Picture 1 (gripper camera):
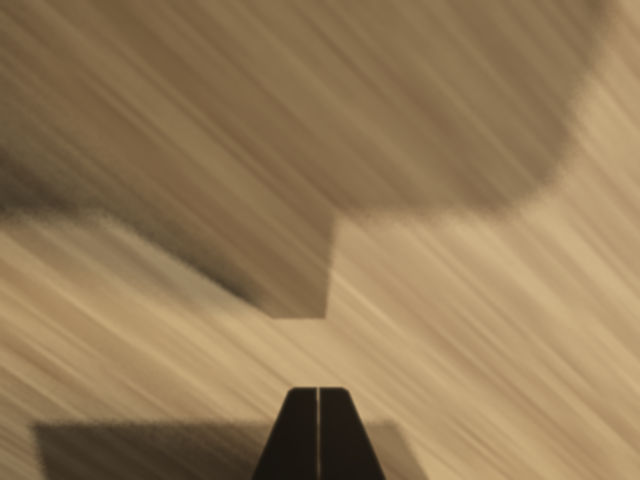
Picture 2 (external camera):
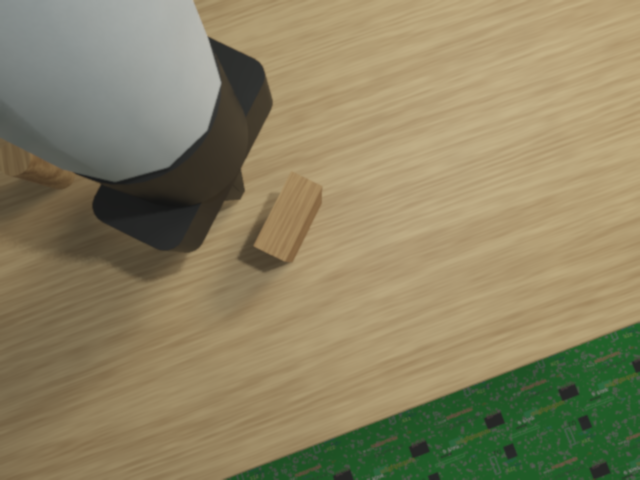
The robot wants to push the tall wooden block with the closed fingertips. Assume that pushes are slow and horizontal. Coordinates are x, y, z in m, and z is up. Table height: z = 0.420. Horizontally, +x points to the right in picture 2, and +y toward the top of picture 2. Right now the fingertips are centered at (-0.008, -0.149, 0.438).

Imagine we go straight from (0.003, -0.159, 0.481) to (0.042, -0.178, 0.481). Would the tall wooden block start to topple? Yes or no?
Yes
